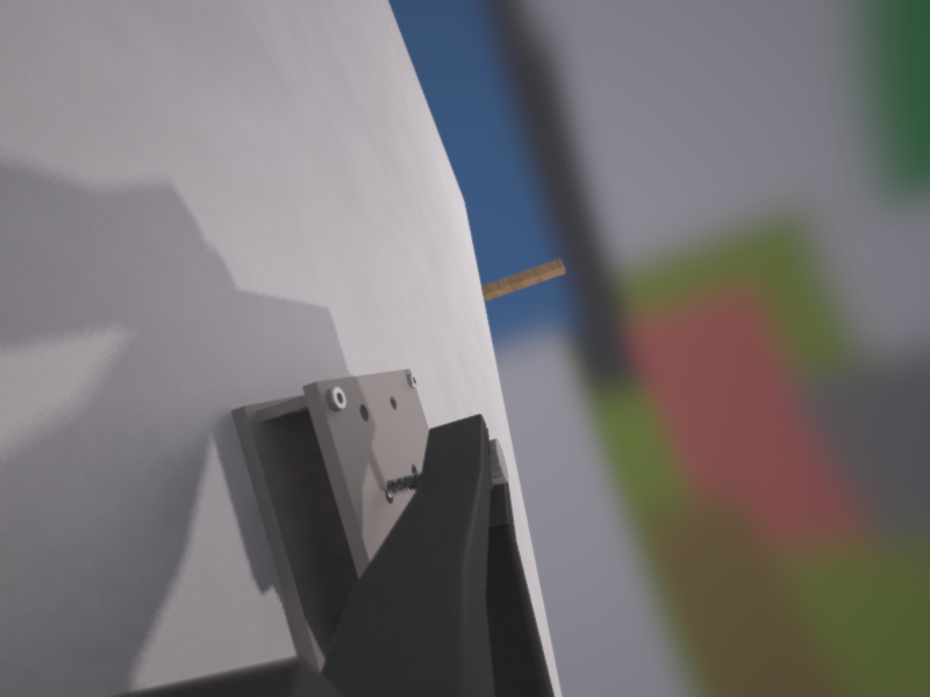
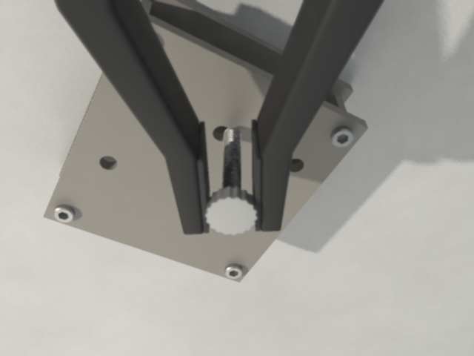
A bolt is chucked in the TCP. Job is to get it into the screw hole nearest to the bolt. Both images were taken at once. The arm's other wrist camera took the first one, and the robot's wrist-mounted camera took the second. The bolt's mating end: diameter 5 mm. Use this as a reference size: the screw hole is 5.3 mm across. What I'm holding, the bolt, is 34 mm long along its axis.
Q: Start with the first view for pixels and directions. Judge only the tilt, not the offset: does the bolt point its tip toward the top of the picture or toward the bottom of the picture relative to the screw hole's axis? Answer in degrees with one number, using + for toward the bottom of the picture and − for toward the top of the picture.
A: -1
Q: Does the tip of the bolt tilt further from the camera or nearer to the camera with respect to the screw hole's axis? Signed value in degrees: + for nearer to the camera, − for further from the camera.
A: 1
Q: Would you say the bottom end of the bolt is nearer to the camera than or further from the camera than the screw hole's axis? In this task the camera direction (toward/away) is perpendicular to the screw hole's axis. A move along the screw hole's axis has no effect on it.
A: Nearer
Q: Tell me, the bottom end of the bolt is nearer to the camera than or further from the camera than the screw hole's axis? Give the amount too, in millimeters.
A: Nearer, 2.6 mm
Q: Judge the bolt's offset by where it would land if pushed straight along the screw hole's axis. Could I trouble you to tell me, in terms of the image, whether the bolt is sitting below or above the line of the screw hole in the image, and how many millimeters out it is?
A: Above, 1.7 mm
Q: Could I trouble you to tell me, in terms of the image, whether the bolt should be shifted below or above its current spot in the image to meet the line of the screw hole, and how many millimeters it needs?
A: Below, 1.7 mm
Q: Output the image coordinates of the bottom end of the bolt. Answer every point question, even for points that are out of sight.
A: [389, 488]
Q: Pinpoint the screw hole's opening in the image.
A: [389, 494]
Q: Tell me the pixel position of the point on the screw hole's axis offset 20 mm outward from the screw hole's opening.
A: [452, 477]
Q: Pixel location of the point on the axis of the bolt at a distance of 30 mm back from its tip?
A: [488, 463]
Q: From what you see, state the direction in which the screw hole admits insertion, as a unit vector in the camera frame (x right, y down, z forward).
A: [-0.94, 0.31, 0.17]
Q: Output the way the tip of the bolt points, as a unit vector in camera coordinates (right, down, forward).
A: [-0.94, 0.29, 0.16]
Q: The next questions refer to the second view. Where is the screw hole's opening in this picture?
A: [221, 133]
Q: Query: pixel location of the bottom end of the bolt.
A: [232, 134]
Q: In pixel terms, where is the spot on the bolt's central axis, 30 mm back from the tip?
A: [231, 205]
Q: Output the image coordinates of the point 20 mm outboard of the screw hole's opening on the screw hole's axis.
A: [222, 177]
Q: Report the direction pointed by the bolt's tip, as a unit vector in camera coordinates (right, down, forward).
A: [0.00, -0.63, 0.78]
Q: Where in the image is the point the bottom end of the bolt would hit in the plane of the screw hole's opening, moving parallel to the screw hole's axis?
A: [232, 131]
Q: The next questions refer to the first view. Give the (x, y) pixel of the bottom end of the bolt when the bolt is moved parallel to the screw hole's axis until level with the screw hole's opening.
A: [384, 490]
